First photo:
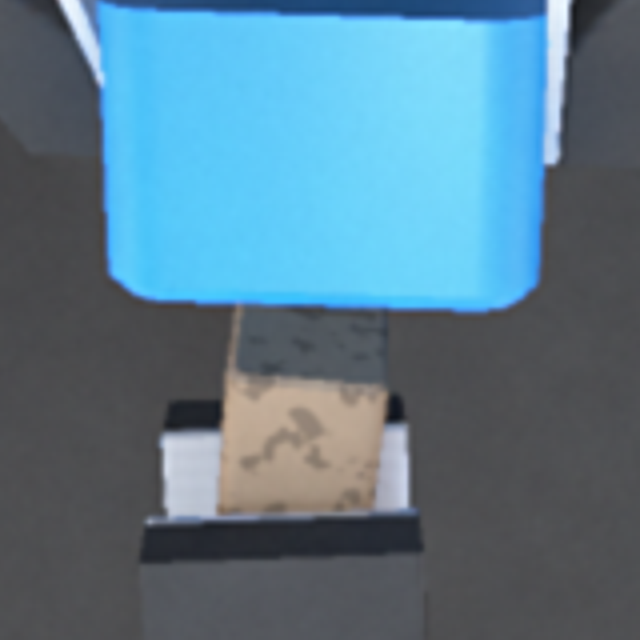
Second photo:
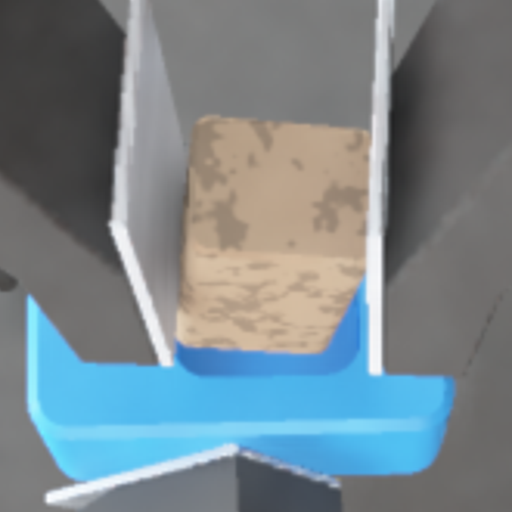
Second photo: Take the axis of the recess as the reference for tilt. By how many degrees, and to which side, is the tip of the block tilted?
6° to the left
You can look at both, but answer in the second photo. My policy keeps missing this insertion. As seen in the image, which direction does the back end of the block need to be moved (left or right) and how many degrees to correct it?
Left, 6 degrees
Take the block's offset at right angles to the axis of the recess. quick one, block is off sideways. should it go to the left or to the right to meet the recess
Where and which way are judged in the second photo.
to the right
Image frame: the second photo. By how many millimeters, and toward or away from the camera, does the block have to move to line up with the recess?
2.9 mm away from the camera.
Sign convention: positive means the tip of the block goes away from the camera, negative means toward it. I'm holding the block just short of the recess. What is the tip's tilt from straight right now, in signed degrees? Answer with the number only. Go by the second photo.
6
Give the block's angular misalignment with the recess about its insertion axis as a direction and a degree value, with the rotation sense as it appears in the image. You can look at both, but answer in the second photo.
clockwise 3 deg
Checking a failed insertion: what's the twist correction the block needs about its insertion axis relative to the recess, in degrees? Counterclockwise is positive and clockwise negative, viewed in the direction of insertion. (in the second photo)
3°
